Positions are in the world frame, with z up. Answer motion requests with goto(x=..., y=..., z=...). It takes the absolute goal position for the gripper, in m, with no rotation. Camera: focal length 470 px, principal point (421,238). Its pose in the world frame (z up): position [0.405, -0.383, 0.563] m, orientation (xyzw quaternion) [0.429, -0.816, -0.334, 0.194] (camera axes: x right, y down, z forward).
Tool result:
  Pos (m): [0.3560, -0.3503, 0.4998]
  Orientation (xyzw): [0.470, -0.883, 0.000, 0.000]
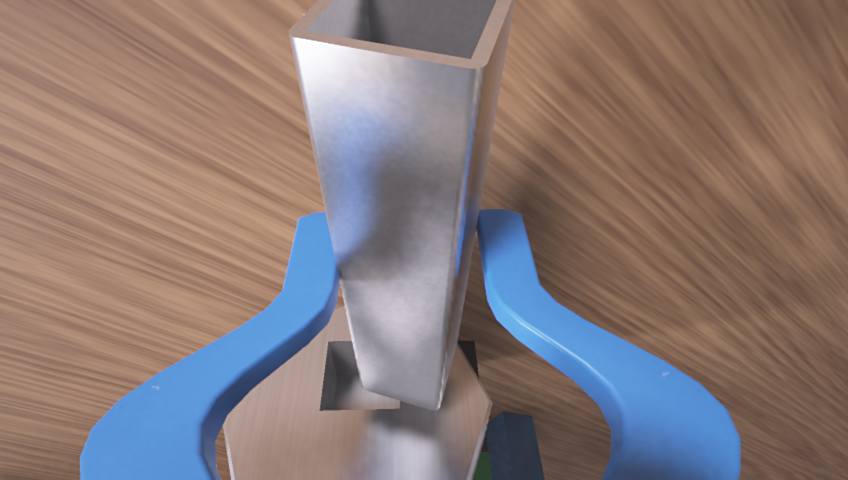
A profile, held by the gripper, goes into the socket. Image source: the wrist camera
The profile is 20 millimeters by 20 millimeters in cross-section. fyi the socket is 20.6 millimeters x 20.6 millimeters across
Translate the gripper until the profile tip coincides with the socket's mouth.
goto(x=0.3551, y=-0.3336, z=0.4968)
